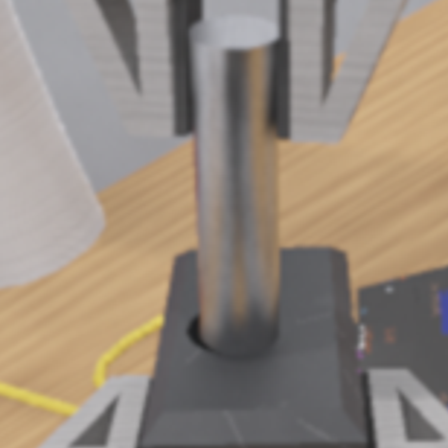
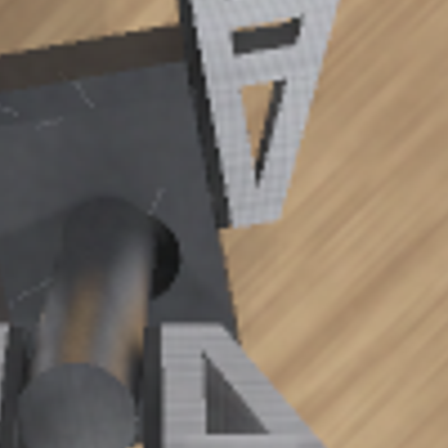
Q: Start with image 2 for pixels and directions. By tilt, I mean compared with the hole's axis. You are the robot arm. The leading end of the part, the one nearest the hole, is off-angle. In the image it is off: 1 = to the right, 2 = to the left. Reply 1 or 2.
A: 1
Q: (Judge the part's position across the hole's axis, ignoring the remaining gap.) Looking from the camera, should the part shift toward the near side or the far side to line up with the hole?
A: Far side
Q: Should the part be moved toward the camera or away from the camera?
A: away from the camera
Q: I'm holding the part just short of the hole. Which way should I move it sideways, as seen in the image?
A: Right.
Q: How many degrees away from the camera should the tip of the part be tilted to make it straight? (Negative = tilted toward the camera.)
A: -2.0°
